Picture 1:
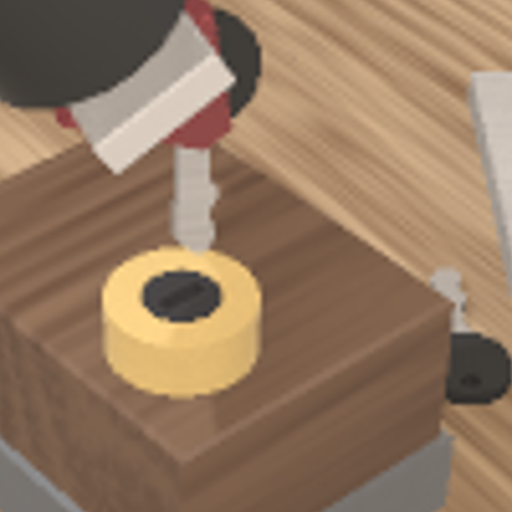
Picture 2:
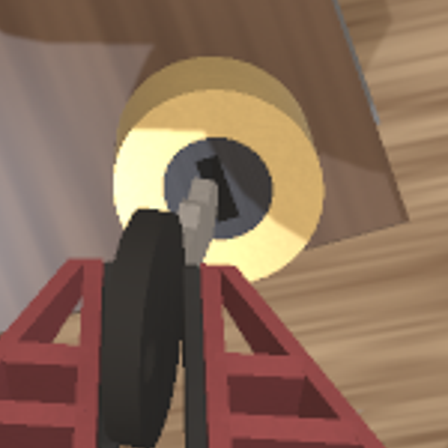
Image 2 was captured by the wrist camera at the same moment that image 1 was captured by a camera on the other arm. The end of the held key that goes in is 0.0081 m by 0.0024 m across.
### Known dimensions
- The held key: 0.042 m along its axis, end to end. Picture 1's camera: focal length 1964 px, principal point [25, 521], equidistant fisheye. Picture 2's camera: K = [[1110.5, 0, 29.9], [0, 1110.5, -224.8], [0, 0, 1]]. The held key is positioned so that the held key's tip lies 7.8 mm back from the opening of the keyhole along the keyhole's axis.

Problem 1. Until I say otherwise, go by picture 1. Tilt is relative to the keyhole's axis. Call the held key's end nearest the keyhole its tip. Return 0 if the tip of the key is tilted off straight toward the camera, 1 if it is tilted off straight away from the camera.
0

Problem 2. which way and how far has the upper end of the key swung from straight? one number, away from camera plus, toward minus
+14°

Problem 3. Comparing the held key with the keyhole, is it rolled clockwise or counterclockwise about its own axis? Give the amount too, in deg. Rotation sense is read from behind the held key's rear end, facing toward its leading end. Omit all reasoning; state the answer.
clockwise, 19°

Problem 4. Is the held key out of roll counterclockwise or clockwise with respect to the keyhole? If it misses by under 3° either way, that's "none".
clockwise

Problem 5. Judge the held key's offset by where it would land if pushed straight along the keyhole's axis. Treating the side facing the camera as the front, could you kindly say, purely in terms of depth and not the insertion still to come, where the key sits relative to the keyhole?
Behind it

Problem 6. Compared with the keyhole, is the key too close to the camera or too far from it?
Too far
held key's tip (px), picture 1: [196, 250]
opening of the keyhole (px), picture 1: [181, 295]
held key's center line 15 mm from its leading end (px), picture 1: [198, 167]
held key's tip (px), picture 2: [207, 194]
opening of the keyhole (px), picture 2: [217, 188]
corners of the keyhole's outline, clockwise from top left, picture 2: [194, 161], [217, 154], [240, 216], [217, 222]
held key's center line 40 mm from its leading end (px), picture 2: [126, 365]
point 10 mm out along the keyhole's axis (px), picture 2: [222, 230]
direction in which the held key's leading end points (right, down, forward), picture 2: [0.33, -0.02, 0.94]
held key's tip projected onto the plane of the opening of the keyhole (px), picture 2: [204, 163]
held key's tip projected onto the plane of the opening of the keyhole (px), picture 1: [196, 285]
